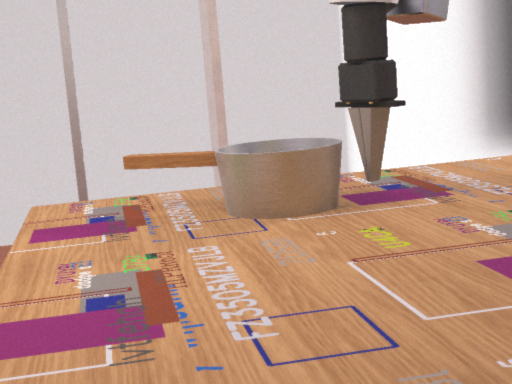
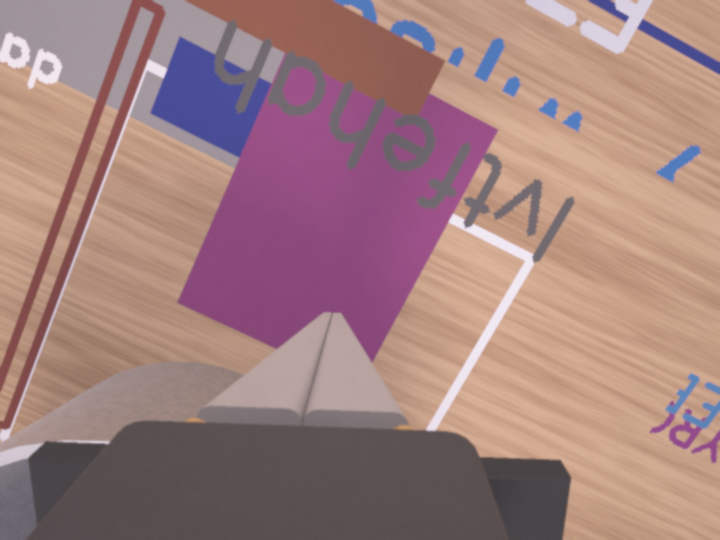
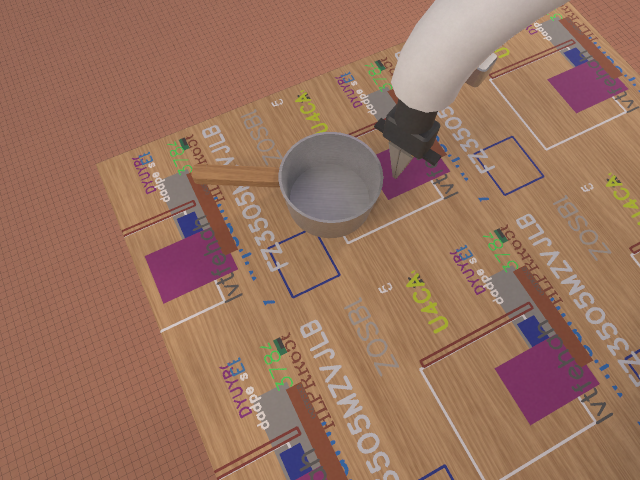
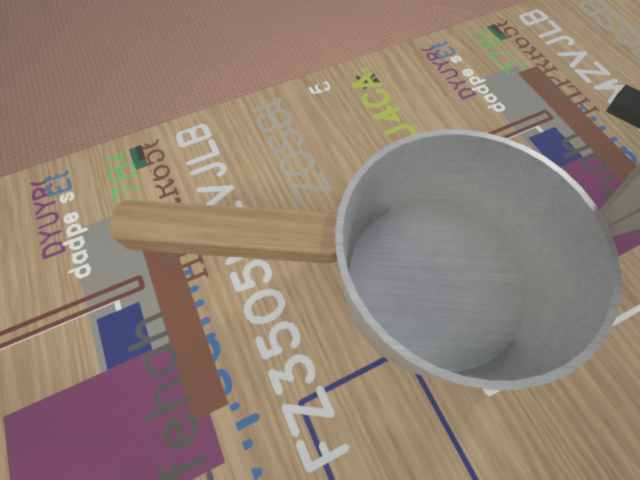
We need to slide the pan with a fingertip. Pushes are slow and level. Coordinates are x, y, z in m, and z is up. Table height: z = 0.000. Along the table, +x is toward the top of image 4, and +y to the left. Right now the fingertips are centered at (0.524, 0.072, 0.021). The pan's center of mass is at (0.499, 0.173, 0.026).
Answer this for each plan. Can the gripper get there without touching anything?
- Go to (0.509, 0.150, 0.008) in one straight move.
No
